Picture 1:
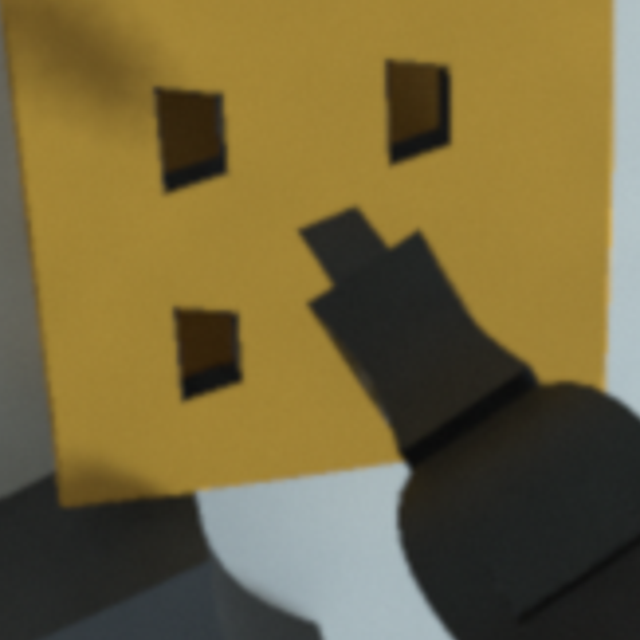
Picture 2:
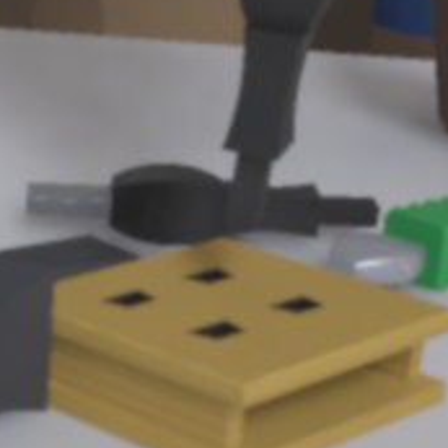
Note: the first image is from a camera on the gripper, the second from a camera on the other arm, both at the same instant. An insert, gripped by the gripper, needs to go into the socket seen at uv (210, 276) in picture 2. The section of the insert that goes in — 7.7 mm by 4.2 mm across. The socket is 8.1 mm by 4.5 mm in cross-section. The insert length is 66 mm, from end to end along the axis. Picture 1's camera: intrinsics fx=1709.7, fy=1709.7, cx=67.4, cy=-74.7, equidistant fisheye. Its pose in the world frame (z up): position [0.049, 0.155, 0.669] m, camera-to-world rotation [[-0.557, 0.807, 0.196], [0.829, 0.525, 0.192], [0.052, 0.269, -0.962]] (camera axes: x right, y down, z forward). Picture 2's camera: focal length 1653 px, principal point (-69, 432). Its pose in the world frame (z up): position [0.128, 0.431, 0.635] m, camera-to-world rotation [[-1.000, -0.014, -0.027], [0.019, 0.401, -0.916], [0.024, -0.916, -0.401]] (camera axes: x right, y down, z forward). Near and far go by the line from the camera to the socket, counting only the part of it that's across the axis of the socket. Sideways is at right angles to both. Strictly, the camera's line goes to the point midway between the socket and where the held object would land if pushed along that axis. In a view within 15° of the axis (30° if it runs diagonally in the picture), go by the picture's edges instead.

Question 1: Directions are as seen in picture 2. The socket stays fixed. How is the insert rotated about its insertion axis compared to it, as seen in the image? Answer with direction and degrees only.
counterclockwise 27 degrees

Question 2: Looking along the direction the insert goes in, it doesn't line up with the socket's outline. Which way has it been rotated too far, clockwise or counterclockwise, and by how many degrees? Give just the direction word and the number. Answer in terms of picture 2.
counterclockwise 27

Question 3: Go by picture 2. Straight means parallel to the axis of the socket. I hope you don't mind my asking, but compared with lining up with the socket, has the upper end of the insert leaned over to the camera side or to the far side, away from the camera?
Camera side

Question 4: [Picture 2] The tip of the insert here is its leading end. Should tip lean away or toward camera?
toward

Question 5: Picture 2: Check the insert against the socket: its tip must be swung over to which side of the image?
Right

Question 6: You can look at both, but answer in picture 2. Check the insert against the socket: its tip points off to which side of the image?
Left

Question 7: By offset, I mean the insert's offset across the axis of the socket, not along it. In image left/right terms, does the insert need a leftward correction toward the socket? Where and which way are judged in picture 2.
Yes

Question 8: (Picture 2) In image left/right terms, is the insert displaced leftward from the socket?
No

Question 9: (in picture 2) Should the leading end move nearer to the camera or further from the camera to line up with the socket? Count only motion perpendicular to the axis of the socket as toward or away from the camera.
Further

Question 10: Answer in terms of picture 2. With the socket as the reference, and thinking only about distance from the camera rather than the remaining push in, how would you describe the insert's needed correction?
Further from the camera
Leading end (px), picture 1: (348, 252)
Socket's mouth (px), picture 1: (192, 137)
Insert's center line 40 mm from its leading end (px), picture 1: (598, 607)
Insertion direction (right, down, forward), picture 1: [-0.05, -0.27, 0.96]
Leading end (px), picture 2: (243, 221)
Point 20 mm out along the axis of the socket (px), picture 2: (223, 146)
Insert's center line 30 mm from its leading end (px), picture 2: (284, 12)
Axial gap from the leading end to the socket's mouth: 11.4 mm
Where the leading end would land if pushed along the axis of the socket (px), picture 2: (235, 297)
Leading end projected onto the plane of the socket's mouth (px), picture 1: (316, 182)
